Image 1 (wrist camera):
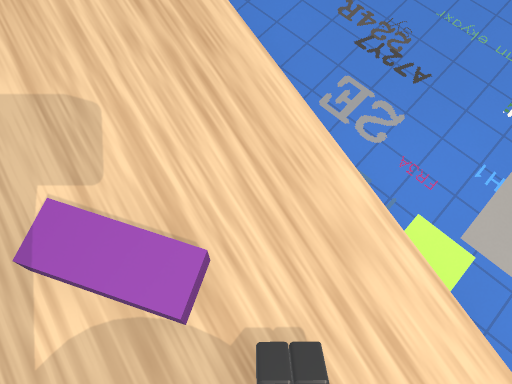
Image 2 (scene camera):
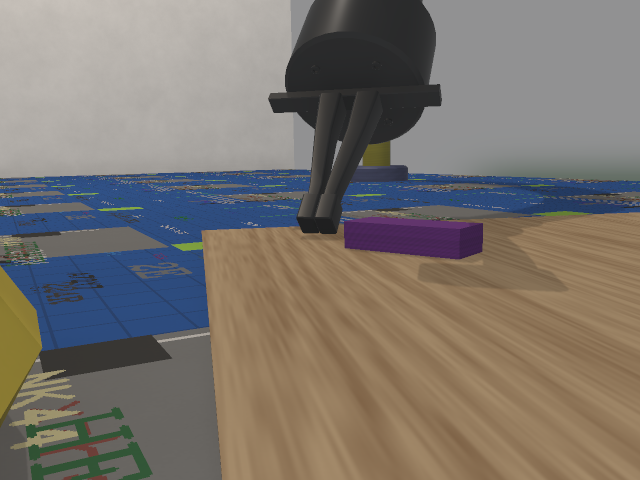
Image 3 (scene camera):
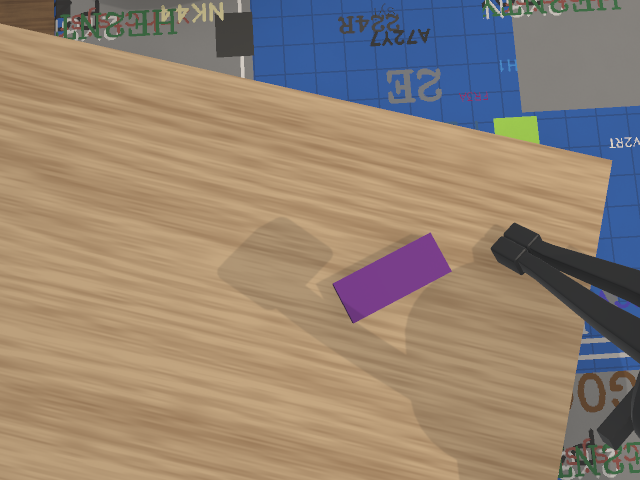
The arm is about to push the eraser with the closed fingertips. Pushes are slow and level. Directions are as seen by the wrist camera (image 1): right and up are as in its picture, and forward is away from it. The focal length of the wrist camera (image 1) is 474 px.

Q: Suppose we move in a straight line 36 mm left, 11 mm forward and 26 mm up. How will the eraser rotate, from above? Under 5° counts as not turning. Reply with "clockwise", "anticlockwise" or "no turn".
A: anticlockwise

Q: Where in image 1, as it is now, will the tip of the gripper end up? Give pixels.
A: (166, 258)

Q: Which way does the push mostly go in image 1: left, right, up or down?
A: left

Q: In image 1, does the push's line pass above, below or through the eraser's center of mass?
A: Above it
